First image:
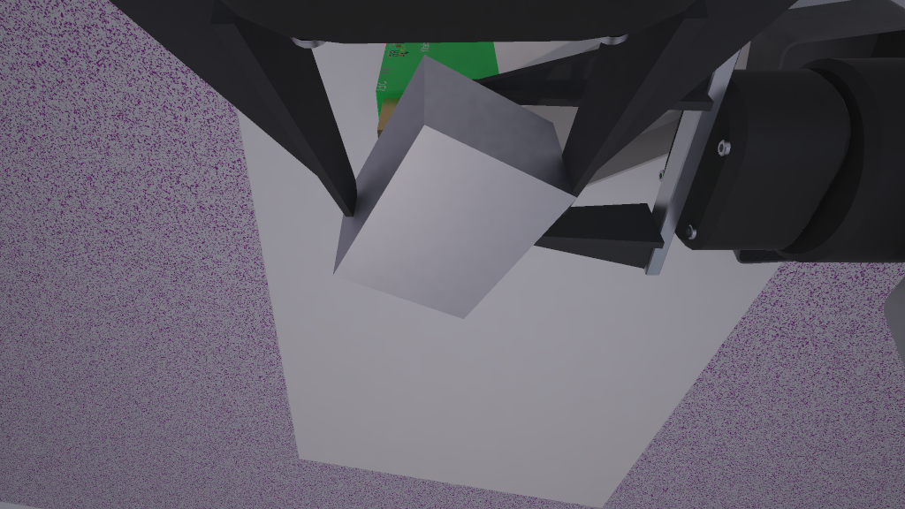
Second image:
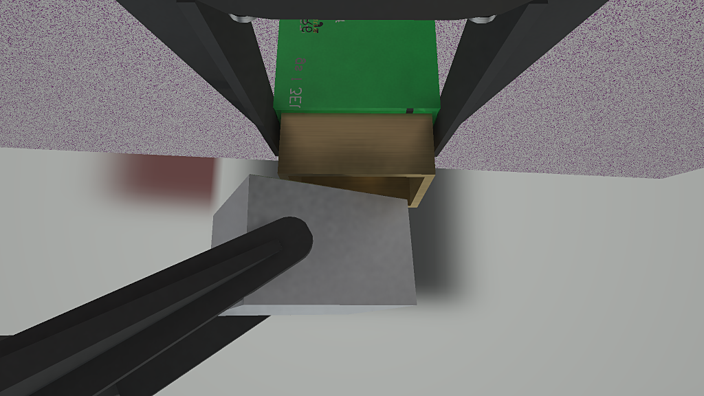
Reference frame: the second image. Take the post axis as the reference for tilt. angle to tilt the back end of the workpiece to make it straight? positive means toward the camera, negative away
-2°
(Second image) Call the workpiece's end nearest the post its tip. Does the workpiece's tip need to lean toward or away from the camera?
It needs to lean toward the camera.
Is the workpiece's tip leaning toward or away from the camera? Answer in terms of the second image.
It's leaning away from the camera.
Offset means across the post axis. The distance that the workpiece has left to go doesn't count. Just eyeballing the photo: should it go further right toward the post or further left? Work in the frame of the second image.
It should go further right.
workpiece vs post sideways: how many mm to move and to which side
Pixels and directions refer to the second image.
16.6 mm, right
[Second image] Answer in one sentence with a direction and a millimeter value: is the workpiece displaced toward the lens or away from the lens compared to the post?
It is displaced 0.8 mm toward the lens.
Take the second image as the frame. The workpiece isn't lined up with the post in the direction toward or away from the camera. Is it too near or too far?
Too near
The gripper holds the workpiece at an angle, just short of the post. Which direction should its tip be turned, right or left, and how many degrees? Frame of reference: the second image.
Right, 3 degrees
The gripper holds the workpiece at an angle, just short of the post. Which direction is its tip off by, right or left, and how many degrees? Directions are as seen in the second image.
Left, 3 degrees
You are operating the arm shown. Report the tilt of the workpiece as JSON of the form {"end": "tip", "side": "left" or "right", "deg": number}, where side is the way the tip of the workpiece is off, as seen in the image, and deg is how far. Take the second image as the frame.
{"end": "tip", "side": "left", "deg": 3}
